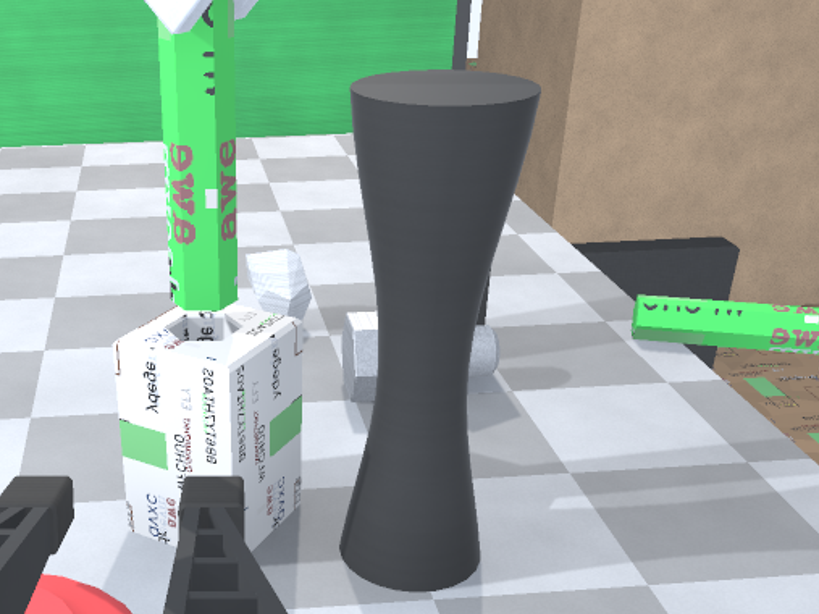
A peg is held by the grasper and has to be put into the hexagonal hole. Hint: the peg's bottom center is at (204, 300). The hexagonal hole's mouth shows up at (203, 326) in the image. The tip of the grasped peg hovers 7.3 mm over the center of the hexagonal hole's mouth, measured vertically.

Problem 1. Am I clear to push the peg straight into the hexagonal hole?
No. Shift the peg 0.7 mm toward the viewer. Then slide it straight in.
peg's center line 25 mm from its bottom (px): (201, 208)
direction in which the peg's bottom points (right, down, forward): [0.01, 0.87, 0.49]
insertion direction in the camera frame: [0.02, 0.87, 0.49]
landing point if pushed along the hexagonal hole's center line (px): (205, 325)
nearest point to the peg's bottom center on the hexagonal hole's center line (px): (202, 301)
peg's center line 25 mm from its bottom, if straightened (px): (200, 208)
